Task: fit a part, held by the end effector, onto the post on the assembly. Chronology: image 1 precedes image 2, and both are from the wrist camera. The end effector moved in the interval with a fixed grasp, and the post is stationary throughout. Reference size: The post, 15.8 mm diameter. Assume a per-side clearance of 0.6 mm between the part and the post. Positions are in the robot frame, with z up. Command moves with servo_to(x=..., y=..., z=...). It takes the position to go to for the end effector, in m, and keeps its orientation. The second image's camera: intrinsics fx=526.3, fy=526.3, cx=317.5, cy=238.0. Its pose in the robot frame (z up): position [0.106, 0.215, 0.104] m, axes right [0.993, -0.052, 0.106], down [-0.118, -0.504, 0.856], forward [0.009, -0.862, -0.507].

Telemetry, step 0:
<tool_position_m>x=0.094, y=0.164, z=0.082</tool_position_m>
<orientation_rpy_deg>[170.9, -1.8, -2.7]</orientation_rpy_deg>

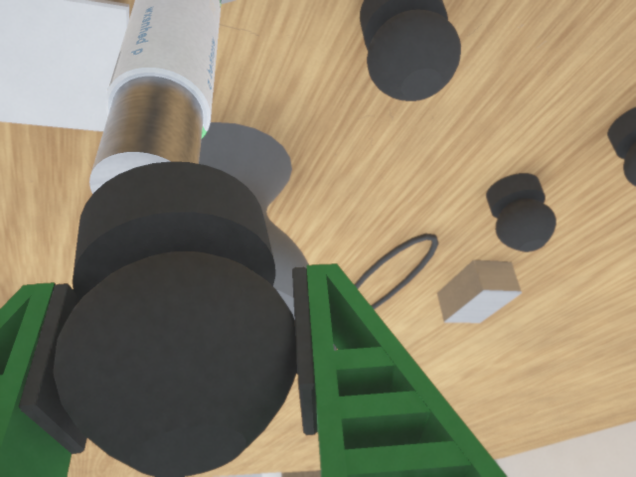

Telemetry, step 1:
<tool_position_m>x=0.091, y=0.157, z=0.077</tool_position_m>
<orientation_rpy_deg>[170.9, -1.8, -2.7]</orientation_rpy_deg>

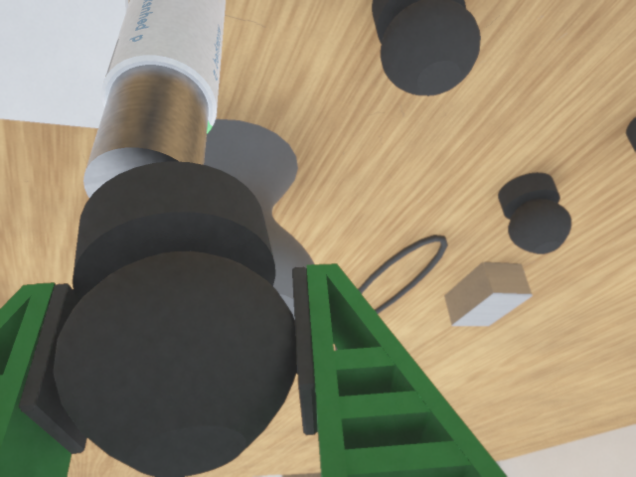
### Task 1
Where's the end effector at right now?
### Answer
x=0.091, y=0.157, z=0.077

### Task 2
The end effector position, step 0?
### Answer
x=0.094, y=0.164, z=0.082

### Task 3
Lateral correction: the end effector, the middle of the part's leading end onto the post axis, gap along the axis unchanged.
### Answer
servo_to(x=0.086, y=0.157, z=0.077)
